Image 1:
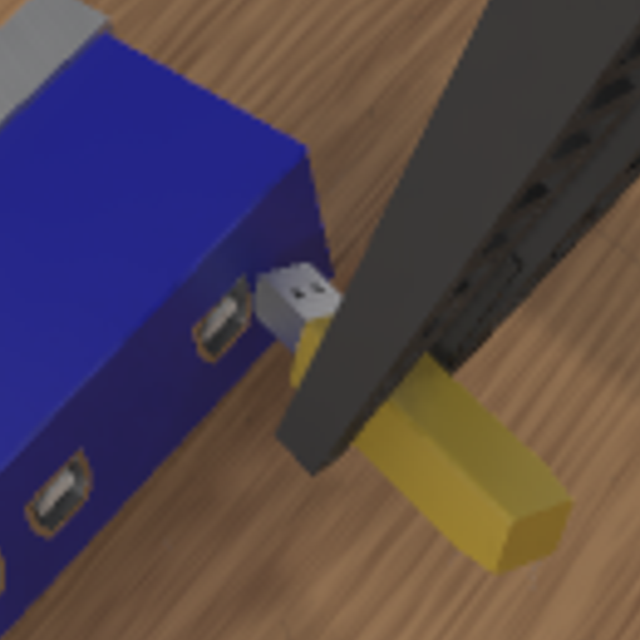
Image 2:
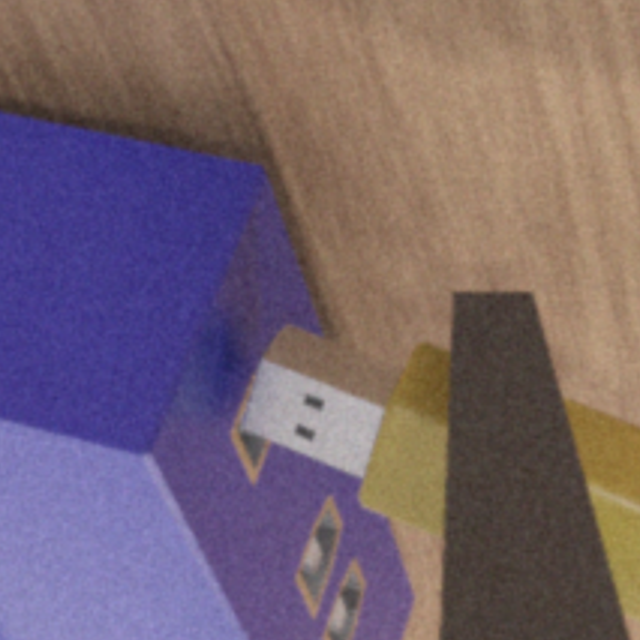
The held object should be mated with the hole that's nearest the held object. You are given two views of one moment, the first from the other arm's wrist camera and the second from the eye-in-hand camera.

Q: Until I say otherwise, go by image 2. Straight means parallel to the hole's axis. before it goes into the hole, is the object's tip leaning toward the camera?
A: yes
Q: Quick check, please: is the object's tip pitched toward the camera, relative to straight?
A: Yes
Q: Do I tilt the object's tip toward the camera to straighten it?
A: No.
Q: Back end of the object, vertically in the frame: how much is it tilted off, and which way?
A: 8°, down
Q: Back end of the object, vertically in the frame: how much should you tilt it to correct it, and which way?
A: 8°, up
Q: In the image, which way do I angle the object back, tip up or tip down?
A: Tip down
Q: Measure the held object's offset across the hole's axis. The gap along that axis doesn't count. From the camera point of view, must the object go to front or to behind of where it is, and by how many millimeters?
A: To behind, 7.5 mm
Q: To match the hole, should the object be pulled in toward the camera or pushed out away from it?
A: Pushed out
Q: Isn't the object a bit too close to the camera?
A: Yes
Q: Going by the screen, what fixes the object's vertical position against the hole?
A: Bring it lower
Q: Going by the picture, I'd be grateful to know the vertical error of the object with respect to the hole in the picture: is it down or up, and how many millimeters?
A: Up, 3.7 mm
